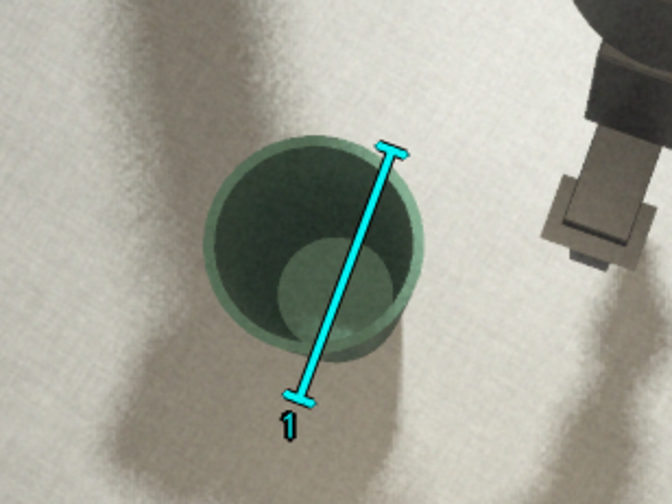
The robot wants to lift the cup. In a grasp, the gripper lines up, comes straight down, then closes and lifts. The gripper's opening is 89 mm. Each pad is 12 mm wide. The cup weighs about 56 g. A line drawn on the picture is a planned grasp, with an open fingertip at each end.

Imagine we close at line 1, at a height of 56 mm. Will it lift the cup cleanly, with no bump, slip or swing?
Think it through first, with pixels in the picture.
Open fingertips: [299, 398] and [391, 150]
Way in: clear.
The fingers overlap it by 34 mm from their tips.
Width at the pads: 68 mm
Once gripped, the pads press on it head-on.
Weight: about 56 g
Center of mass: [326, 273], 8 mm horizontally from the middle of where it's gripped
The pads can hold that.
Answer: Yes.
